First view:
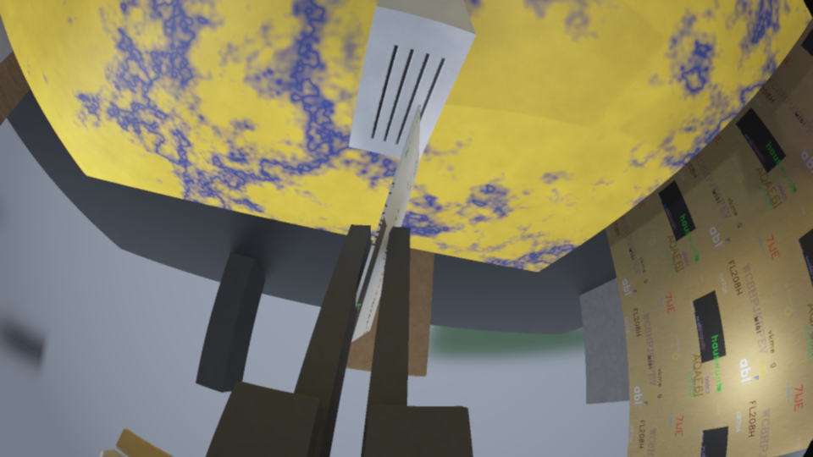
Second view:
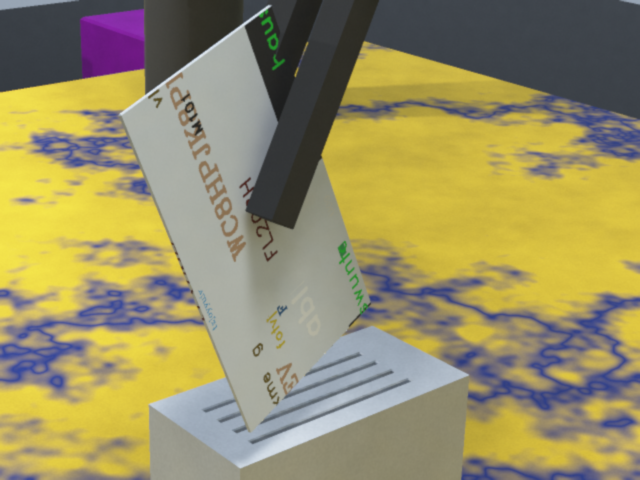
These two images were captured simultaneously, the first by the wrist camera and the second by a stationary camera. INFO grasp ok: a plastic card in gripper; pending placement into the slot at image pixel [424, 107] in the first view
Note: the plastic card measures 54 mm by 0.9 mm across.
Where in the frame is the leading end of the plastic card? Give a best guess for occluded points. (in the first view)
(418, 141)
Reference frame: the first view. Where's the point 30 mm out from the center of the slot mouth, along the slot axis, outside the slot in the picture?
(421, 151)
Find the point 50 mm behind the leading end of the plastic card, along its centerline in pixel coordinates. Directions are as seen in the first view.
(385, 248)
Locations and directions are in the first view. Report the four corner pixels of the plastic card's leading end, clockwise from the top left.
(418, 105), (420, 106), (418, 167), (416, 167)
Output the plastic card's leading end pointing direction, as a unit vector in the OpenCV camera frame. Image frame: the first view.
[0.28, -0.93, 0.23]
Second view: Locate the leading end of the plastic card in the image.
(313, 365)
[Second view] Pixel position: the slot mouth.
(334, 409)
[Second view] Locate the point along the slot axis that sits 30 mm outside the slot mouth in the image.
(338, 304)
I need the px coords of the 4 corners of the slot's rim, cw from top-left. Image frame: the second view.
(251, 439), (405, 379), (409, 381), (255, 442)
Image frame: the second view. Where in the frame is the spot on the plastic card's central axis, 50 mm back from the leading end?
(250, 195)
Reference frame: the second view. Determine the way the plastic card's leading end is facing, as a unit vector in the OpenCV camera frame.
[0.30, 0.84, 0.45]
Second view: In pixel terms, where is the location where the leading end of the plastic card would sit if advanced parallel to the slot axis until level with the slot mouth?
(311, 419)
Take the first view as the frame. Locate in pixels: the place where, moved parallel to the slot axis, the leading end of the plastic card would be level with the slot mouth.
(420, 120)
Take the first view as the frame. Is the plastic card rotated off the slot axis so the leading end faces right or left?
right
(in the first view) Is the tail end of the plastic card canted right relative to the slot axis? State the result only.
no
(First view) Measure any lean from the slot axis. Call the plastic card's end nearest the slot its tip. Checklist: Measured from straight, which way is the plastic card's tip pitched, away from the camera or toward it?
The tip is pitched 17° toward the camera.
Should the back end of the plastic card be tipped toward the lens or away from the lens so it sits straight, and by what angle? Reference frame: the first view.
Toward the lens, 17°
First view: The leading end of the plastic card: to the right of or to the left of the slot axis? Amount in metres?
left, 0.002 m
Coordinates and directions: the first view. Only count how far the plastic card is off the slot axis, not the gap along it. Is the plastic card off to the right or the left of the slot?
It's off to the left.
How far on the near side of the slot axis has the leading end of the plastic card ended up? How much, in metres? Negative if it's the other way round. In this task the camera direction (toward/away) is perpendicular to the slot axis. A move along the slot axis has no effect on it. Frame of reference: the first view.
-0.008
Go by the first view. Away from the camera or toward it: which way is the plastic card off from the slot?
away
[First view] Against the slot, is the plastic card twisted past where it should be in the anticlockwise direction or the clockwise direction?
anticlockwise
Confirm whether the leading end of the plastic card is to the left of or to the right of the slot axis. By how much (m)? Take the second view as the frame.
left, 0.006 m
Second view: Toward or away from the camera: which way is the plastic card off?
Toward the camera
